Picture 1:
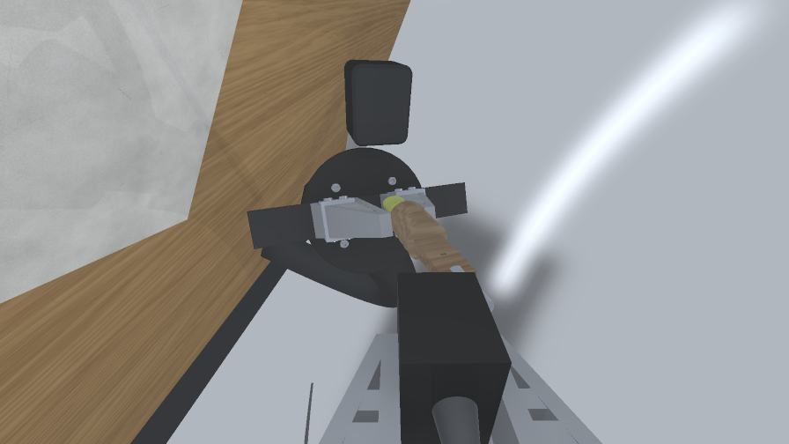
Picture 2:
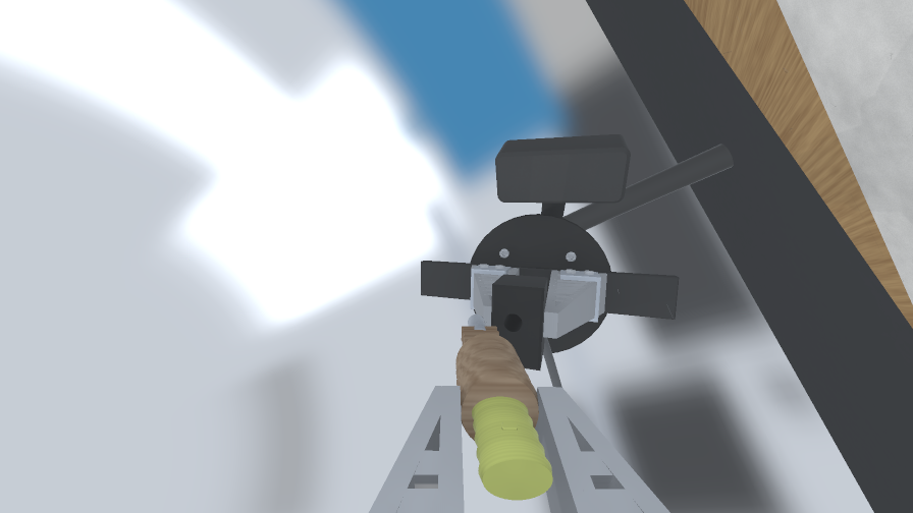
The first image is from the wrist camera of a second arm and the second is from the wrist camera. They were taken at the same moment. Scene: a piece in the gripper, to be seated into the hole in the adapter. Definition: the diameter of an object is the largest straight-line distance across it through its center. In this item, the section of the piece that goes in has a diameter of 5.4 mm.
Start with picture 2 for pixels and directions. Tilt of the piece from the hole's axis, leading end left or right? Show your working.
Leading end at [476, 322]
50 mm back along its center line: [498, 408]
If it were straight, that would be at [406, 401]
The difference has a component of 88.7 px right
At about 5.45 px/mm, that's 88.7 / 5.45 = 16.3 mm
Its back end leans asin(16.3 / 50) = 19° that way, so its leading end points left
=> left
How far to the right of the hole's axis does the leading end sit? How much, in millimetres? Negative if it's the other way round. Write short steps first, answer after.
Leading end at [476, 322], hole at [512, 322]
Gap along the axis ≈ 1.0 mm
Pushed straight in, it lands at [476, 321]
Its miss has a component of 36.2 px left
Scale that way ≈ 3.1 px/mm
Offset = 36.2 / 3.1 = 11.7 mm
=> -11.7
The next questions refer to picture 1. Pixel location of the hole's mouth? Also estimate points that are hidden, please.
[436, 310]
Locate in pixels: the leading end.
[484, 309]
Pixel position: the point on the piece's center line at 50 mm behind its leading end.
[406, 218]
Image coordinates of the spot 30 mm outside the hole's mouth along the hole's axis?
[423, 242]
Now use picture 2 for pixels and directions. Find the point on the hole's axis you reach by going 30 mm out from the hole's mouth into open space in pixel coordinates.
[493, 360]
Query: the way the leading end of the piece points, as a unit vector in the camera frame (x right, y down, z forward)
[-0.02, -0.10, 0.99]
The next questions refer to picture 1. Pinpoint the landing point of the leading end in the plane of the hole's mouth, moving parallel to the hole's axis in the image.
[486, 312]
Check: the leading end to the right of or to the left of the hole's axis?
right
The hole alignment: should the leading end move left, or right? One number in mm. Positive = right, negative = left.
-10.9
